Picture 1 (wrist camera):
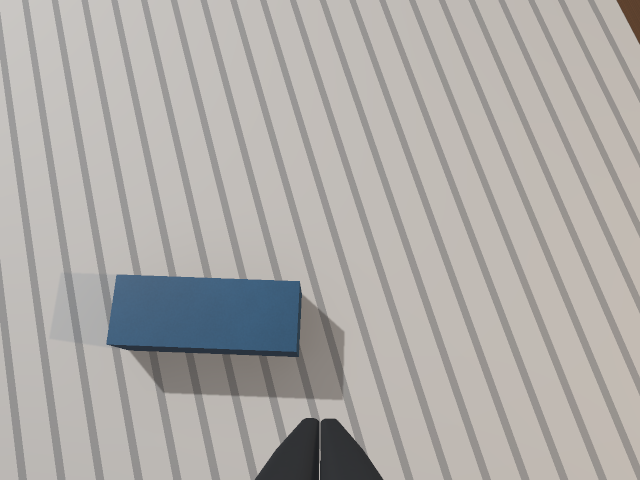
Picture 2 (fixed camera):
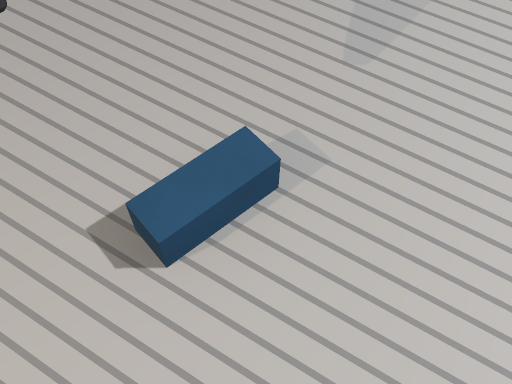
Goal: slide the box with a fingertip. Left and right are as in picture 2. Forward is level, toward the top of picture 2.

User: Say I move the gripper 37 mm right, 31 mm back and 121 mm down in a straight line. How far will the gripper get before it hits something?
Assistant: About 111 mm
